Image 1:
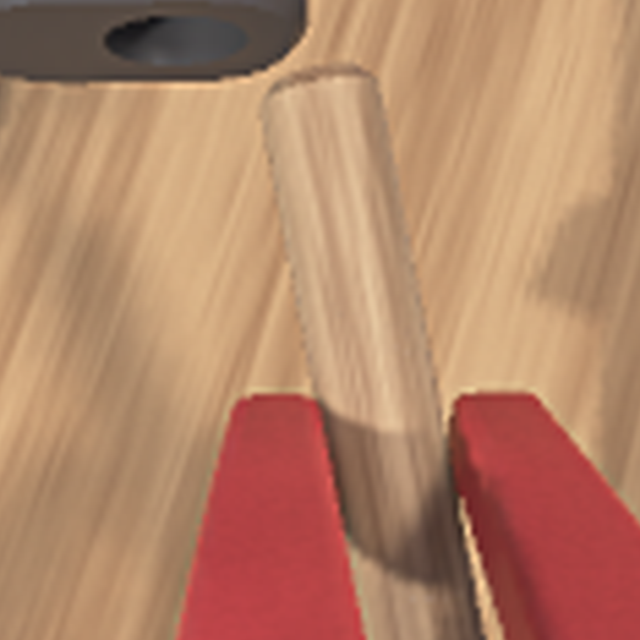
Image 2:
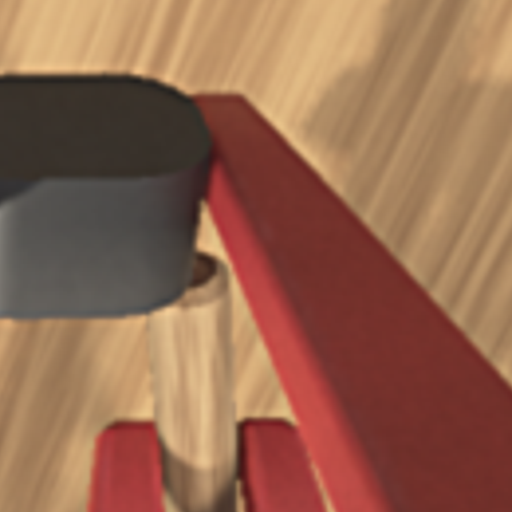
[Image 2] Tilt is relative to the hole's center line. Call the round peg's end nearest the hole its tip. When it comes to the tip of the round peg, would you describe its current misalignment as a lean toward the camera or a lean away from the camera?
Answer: Toward

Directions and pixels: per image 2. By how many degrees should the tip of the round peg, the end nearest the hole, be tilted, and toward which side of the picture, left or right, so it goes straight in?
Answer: 8.6° to the right

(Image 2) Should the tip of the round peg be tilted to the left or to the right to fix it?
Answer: The tip should be tilted to the right.

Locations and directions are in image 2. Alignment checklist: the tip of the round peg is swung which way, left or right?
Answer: left

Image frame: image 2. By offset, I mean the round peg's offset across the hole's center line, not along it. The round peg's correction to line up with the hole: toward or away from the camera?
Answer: Toward

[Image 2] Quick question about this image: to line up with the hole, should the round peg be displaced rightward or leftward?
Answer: It should be displaced leftward.

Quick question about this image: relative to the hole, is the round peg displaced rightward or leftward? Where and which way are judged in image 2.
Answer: It's displaced rightward.

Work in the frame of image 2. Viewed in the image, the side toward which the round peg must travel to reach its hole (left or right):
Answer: Left
